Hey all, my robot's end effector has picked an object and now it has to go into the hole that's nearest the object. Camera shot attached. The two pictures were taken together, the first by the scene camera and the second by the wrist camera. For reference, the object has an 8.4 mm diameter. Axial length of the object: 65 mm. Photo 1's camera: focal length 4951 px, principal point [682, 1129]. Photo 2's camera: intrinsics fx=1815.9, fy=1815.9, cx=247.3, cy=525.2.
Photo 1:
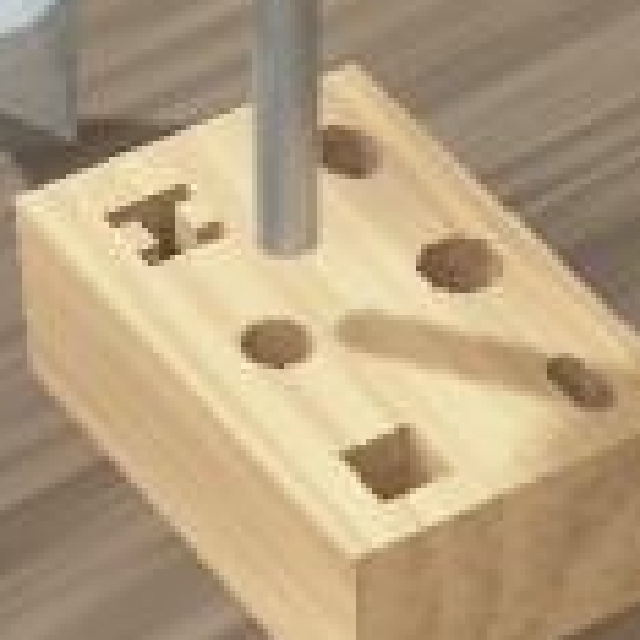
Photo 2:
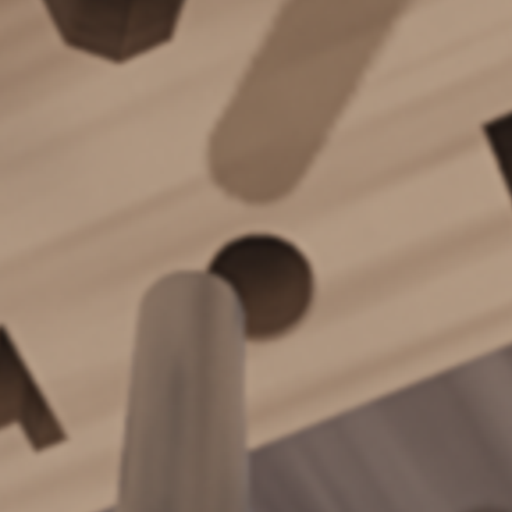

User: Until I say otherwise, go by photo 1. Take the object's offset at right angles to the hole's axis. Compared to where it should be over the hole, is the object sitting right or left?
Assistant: right
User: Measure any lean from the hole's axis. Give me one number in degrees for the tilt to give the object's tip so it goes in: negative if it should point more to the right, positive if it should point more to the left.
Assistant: -2°
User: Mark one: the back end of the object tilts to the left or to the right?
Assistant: right
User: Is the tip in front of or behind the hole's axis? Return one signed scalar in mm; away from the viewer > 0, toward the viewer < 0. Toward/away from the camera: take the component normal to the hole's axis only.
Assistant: 6
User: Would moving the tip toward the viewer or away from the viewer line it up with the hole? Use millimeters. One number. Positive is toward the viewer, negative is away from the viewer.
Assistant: 6
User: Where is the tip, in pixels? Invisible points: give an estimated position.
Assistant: [286, 242]
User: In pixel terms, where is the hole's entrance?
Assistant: [279, 340]
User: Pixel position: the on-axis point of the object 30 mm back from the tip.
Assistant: [286, 48]
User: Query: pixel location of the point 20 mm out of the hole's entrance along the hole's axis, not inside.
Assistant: [273, 216]
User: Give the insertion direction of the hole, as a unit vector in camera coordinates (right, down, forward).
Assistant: [-0.03, 0.65, 0.76]
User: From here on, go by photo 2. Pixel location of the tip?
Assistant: [190, 316]
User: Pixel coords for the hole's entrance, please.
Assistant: [259, 287]
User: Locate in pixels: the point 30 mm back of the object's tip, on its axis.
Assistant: [183, 489]
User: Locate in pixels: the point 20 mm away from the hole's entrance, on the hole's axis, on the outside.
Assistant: [262, 389]
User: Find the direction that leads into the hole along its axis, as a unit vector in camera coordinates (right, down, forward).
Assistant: [-0.01, -0.50, 0.87]
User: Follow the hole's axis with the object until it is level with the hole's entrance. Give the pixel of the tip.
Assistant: [192, 263]
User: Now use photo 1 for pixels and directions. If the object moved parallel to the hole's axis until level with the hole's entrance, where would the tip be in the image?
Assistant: [289, 310]
